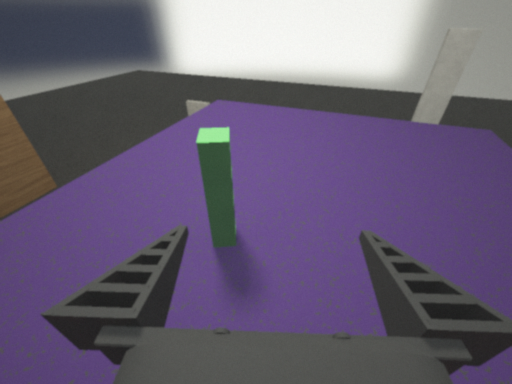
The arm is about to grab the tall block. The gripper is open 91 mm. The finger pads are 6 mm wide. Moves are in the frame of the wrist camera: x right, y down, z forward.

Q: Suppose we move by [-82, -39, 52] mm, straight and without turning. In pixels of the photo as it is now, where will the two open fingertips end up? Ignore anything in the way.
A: [98, 167] and [218, 169]

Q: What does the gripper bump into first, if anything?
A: Nothing

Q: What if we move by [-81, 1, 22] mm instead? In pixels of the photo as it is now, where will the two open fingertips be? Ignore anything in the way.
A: [69, 225] and [213, 229]

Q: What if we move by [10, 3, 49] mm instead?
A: [220, 222] and [344, 225]

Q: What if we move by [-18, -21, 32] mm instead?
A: [174, 189] and [311, 193]

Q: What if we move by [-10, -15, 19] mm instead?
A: [180, 200] and [329, 204]
